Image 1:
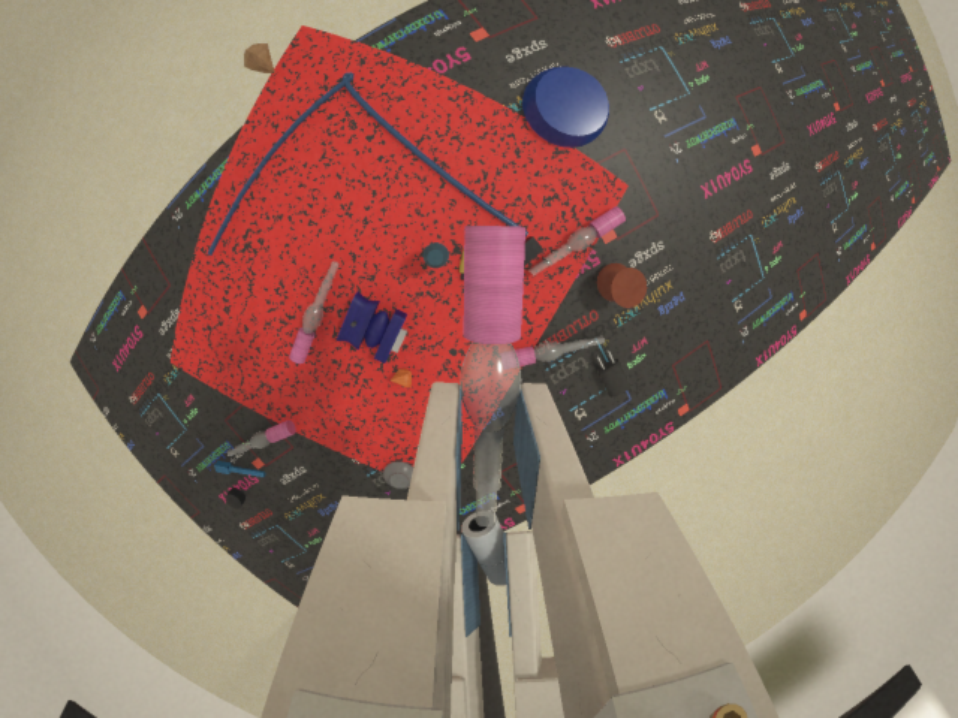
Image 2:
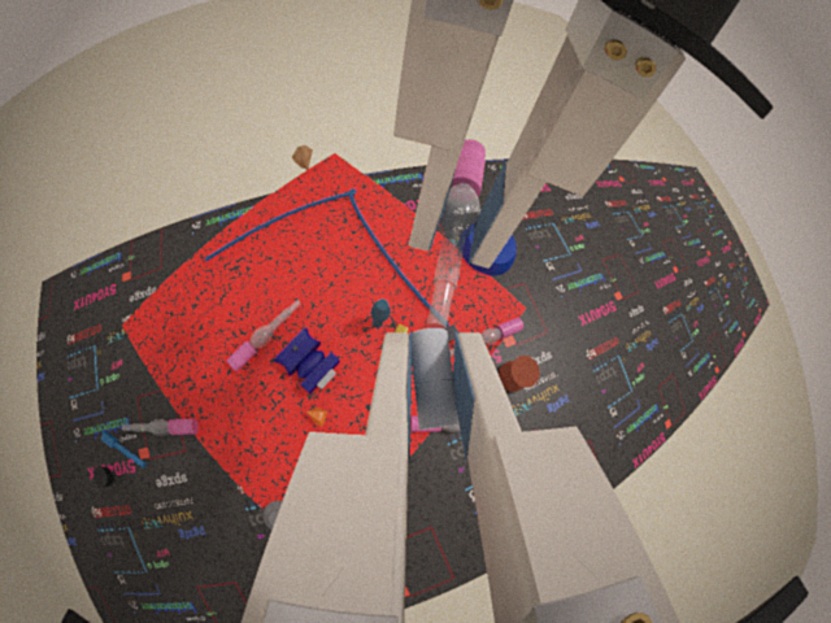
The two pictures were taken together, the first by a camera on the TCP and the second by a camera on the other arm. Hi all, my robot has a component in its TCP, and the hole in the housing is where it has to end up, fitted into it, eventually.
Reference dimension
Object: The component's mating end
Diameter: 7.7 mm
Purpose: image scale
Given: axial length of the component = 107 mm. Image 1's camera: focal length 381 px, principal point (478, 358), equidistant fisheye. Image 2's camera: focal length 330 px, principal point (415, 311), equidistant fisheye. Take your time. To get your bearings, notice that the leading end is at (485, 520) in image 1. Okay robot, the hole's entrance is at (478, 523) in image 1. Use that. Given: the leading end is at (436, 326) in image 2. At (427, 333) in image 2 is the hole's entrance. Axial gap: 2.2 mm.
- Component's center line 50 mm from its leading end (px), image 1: (489, 408)
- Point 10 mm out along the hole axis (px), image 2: (424, 309)
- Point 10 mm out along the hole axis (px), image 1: (470, 507)
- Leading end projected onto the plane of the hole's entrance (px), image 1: (487, 523)
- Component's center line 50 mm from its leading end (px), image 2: (456, 226)
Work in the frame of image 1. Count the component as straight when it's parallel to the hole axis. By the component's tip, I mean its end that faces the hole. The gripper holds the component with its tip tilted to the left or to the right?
The tip is tilted to the left.
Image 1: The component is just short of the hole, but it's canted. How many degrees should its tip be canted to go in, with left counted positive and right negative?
-19°
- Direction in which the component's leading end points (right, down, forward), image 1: [-0.02, 0.94, 0.35]
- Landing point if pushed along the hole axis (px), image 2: (436, 332)
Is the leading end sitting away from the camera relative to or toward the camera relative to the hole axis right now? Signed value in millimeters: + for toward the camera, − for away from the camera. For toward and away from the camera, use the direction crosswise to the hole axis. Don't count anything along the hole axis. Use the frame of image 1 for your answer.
2.1
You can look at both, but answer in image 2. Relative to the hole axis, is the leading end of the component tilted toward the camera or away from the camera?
Toward
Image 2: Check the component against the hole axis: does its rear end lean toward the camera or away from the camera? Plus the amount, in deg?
Away, 5°
